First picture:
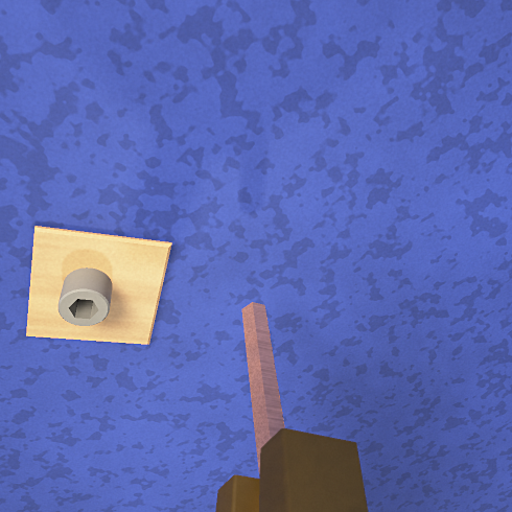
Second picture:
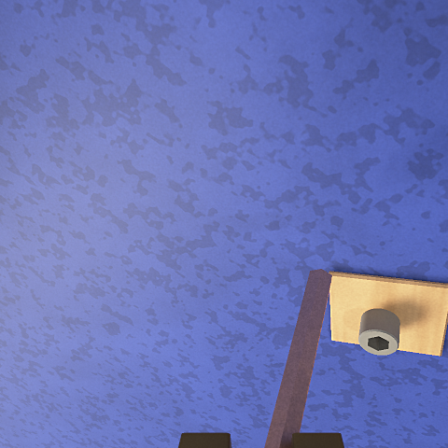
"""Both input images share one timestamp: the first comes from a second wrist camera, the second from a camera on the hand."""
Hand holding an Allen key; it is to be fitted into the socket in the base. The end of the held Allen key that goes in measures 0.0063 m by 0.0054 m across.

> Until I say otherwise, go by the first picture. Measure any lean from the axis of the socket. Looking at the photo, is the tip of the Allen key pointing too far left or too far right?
It's pointing too far right.
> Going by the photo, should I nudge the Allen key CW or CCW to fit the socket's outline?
Nudge it 7° CCW.
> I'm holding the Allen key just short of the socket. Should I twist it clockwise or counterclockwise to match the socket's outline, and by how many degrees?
Counterclockwise, 7 degrees.
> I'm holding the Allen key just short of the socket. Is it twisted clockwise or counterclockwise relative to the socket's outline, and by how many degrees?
Clockwise, 7 degrees.
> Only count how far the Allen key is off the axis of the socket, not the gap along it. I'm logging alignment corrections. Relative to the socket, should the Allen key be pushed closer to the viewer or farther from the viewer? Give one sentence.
It should be pushed farther from the viewer.
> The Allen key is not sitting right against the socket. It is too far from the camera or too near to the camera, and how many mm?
Too near to the camera, by 7.4 mm.
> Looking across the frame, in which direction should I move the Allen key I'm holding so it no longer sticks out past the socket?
To the left.
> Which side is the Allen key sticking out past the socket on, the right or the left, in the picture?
right
